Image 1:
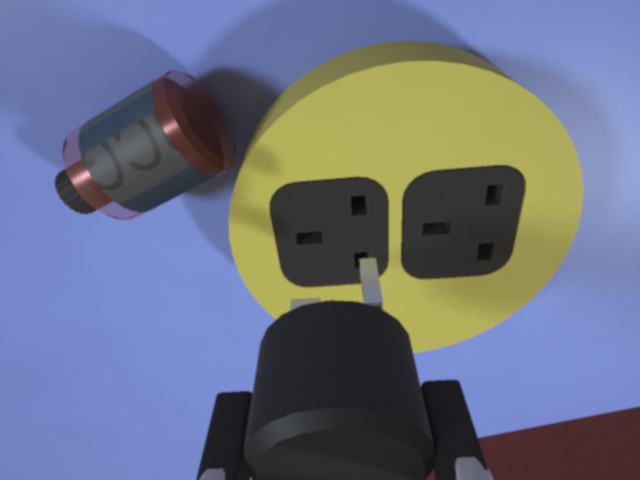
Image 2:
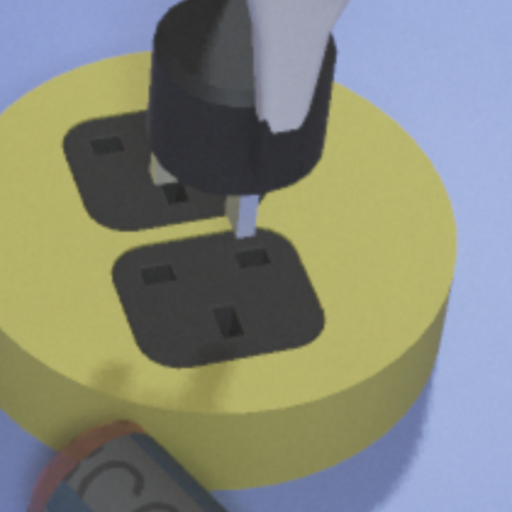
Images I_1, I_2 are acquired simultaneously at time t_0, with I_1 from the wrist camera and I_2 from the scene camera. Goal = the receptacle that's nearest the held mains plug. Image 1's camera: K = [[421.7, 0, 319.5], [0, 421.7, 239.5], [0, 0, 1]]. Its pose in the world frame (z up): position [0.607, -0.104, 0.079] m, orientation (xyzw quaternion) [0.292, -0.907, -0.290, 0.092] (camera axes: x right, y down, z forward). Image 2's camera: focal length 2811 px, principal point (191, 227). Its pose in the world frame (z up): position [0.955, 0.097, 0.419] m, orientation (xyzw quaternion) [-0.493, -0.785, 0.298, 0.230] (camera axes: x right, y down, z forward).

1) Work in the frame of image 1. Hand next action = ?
It's lined up and straight, so guide it straight in.
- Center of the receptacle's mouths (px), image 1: (331, 237)
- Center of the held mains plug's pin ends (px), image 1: (333, 300)
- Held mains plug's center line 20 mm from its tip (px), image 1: (335, 359)
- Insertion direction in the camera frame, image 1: [0.00, -0.58, 0.81]
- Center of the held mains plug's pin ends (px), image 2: (228, 200)
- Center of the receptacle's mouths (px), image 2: (217, 295)
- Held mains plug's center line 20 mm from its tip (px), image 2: (236, 132)
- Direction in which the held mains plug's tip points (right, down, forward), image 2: [-0.06, 0.69, 0.72]
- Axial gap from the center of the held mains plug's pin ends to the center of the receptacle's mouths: 29.9 mm
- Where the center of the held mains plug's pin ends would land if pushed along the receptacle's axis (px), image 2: (218, 295)
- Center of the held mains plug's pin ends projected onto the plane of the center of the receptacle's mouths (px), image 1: (331, 237)
